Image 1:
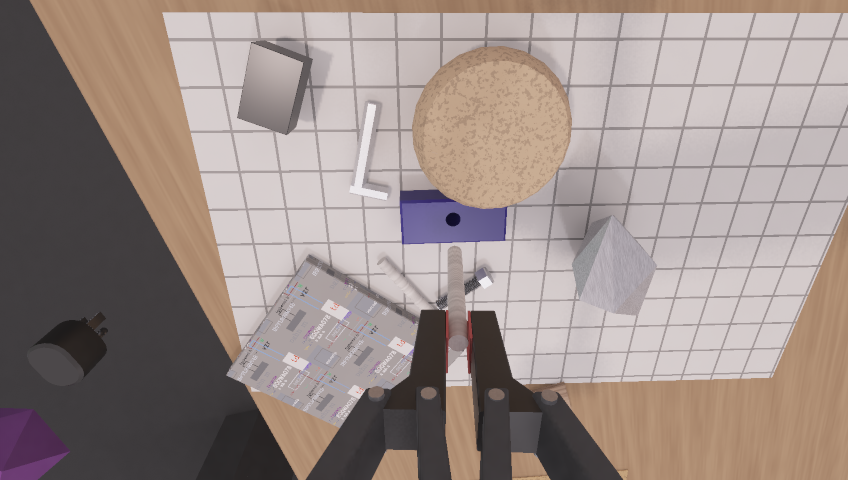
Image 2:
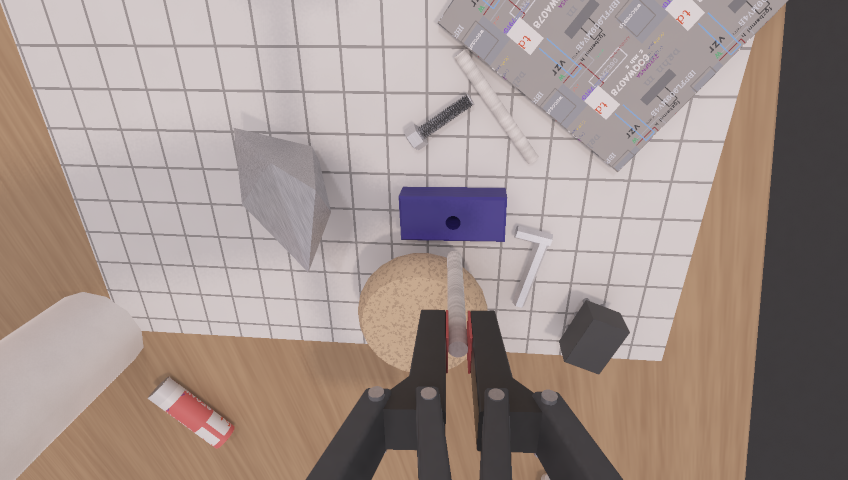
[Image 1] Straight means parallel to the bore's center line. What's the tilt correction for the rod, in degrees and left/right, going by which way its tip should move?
4° left
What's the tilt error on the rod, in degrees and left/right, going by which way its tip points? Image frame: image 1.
4° right
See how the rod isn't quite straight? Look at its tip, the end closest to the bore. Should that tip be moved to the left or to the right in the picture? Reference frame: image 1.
Left
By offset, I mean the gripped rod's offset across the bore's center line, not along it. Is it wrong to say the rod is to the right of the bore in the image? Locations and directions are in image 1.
Yes
